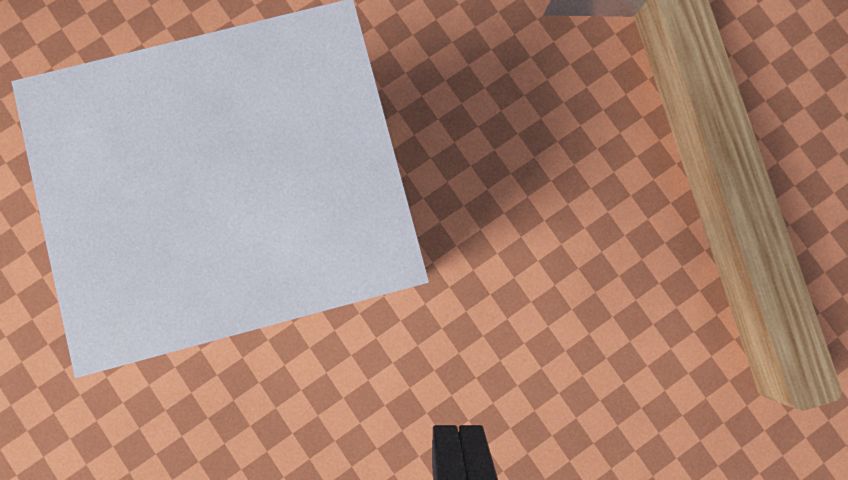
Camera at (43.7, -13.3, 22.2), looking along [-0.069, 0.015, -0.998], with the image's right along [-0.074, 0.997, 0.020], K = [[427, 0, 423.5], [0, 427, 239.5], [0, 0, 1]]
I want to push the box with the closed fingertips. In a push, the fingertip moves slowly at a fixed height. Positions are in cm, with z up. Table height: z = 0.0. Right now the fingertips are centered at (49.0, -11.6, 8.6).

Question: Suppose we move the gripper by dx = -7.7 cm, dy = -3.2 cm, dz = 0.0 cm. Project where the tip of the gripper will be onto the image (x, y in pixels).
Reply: (374, 191)

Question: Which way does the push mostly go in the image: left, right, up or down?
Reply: up

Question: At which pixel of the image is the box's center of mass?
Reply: (270, 204)

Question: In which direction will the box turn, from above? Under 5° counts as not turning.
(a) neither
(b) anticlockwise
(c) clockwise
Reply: b

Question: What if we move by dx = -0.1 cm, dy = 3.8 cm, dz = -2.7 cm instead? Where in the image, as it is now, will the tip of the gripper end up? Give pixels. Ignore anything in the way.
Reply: (552, 418)

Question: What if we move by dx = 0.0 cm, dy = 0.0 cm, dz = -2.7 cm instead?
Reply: (450, 414)
